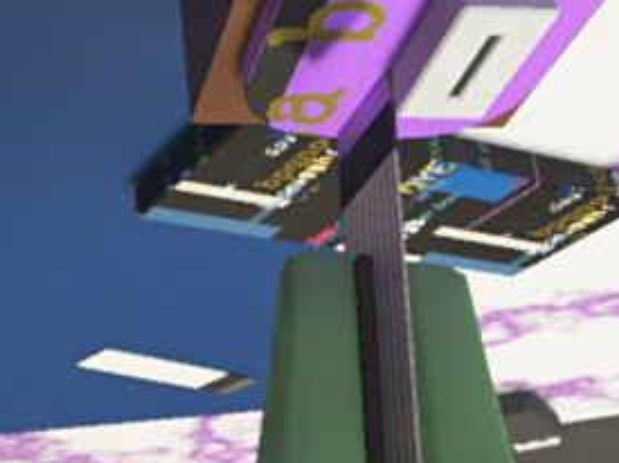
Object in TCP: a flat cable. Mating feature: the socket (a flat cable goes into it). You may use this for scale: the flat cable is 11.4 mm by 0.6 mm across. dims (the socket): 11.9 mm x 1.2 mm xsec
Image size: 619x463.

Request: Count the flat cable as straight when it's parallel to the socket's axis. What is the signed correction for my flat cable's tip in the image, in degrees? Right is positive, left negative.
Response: -4°
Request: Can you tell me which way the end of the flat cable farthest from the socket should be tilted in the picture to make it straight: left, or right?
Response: Right
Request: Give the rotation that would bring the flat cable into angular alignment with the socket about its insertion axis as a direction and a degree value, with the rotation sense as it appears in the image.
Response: anticlockwise 10 deg
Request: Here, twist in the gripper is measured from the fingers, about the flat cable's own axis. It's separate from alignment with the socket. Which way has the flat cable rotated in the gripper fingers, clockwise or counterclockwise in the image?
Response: Clockwise
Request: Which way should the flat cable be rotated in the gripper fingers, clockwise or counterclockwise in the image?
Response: Counterclockwise
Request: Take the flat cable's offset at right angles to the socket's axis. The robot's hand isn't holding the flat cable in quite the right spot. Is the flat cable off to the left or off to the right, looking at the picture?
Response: It's off to the left.
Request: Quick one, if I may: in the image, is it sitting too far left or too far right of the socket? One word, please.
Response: left
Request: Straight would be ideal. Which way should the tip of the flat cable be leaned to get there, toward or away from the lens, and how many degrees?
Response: Toward the lens, 10°
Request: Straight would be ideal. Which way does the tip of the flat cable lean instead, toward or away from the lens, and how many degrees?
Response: Away from the lens, 10°
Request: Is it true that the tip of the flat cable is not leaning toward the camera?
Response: Yes
